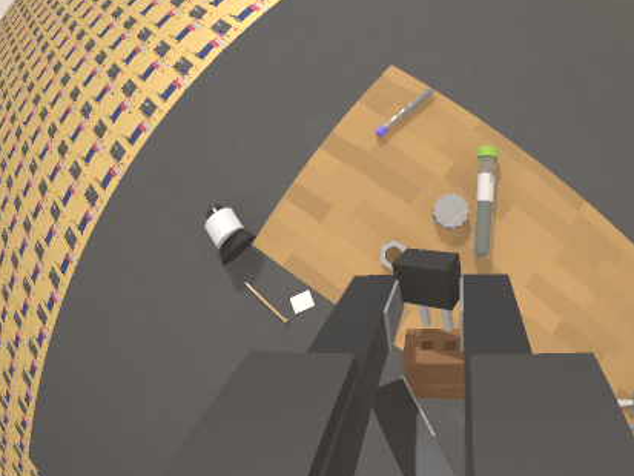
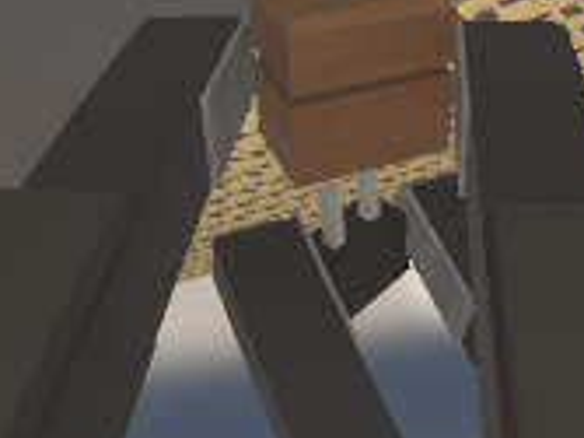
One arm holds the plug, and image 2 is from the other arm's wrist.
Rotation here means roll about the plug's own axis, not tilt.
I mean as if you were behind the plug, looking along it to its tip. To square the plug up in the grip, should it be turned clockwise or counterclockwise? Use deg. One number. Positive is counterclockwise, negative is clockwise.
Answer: +22

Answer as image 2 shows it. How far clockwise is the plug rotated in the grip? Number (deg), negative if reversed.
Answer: -22
